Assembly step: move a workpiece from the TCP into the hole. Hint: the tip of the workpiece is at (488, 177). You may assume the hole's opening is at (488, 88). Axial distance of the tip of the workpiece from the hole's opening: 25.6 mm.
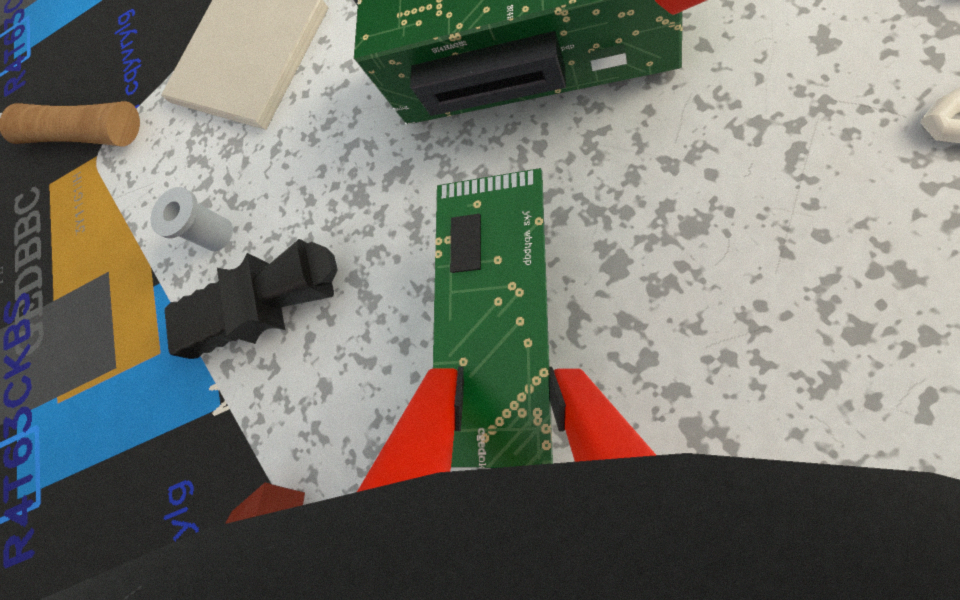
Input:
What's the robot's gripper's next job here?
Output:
It's lined up and straight, so push it straight in.
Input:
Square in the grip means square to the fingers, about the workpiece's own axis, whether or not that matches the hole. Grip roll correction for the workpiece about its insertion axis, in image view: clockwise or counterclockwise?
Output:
clockwise
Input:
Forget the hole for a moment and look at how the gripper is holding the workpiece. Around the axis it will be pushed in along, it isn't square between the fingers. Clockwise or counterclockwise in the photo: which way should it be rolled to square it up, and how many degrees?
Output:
clockwise, 18.6 degrees
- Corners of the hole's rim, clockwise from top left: (434, 95), (541, 71), (544, 81), (439, 103)
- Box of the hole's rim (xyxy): [434, 71, 544, 103]
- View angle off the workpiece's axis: 61.5°
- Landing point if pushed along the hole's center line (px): (487, 88)
